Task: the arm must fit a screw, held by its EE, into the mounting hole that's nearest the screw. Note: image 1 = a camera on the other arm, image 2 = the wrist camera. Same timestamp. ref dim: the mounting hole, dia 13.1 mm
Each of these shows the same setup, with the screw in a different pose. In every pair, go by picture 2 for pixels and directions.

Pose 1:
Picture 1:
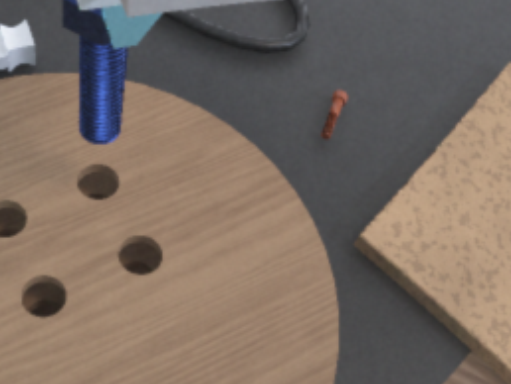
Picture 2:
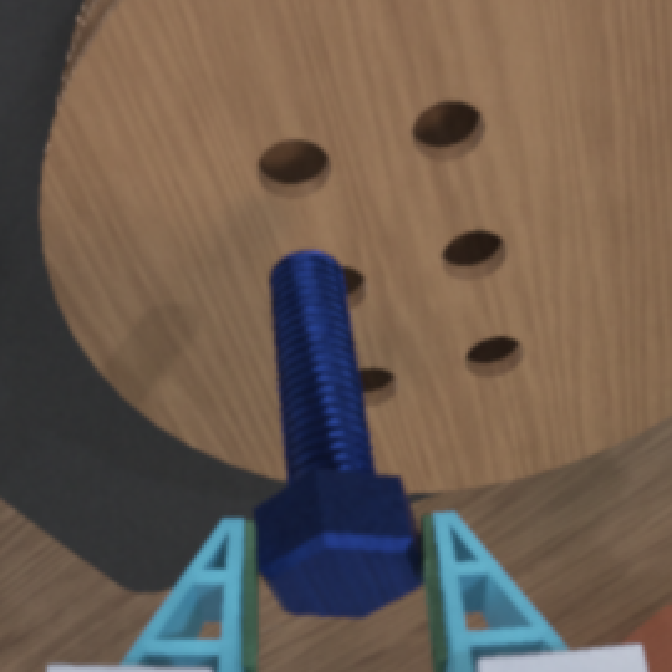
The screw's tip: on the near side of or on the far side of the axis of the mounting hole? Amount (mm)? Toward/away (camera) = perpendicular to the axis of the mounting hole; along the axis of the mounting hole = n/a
0.3 mm to the far side

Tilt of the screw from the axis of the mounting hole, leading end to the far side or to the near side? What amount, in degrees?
0°

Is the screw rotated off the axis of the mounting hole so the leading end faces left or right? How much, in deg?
0°

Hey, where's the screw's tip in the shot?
(305, 276)

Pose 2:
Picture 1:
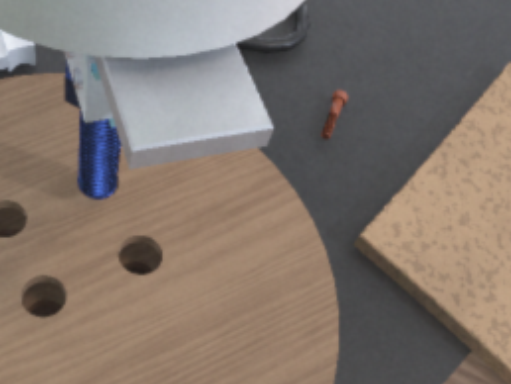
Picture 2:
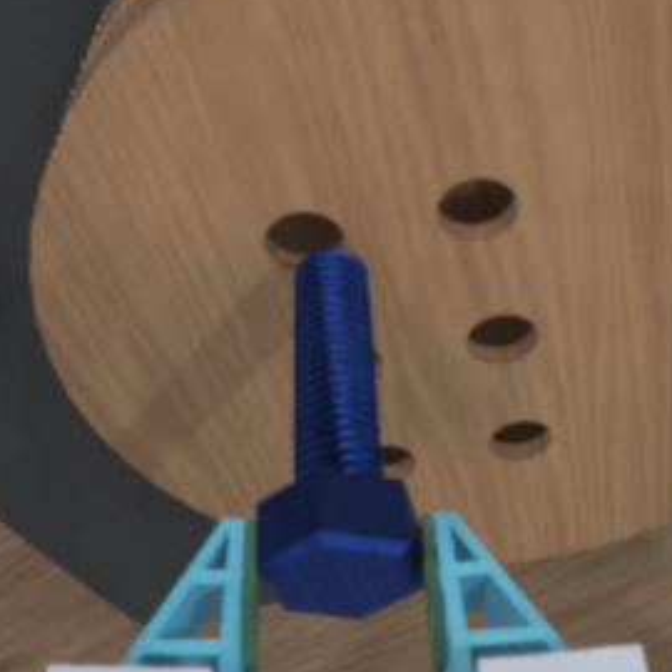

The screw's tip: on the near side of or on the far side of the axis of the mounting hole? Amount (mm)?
1.4 mm to the far side

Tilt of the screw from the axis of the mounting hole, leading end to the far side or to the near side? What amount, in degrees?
1° to the far side

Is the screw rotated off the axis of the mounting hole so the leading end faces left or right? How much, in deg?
1° left

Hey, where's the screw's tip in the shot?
(331, 275)

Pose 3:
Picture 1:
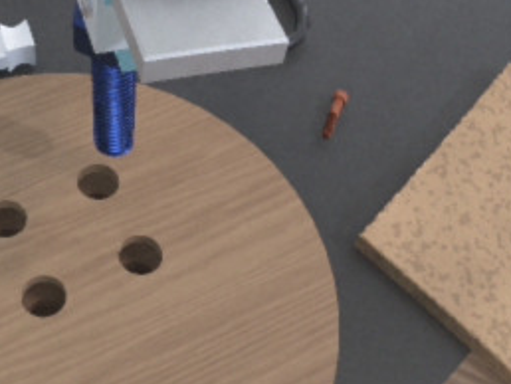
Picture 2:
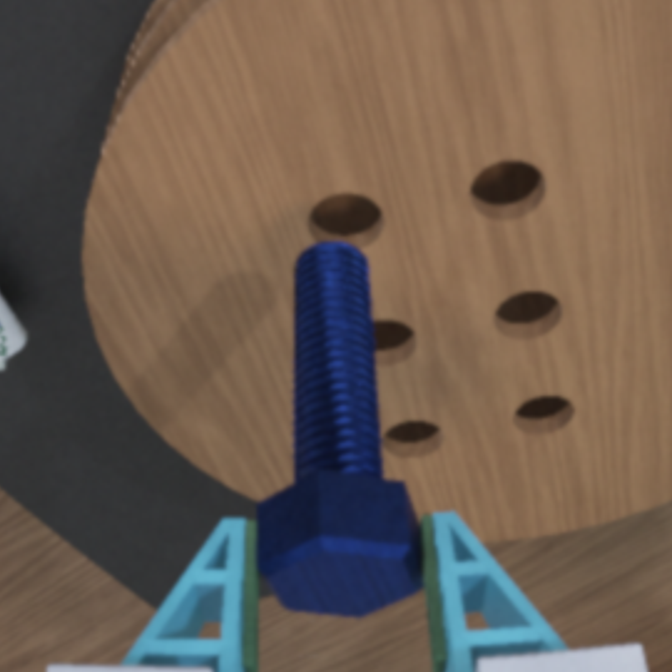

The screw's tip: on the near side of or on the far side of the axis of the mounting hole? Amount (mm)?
4.9 mm to the near side

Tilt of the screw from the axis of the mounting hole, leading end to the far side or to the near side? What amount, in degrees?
2° to the near side

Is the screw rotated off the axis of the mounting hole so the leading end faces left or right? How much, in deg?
0°

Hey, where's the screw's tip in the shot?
(331, 266)
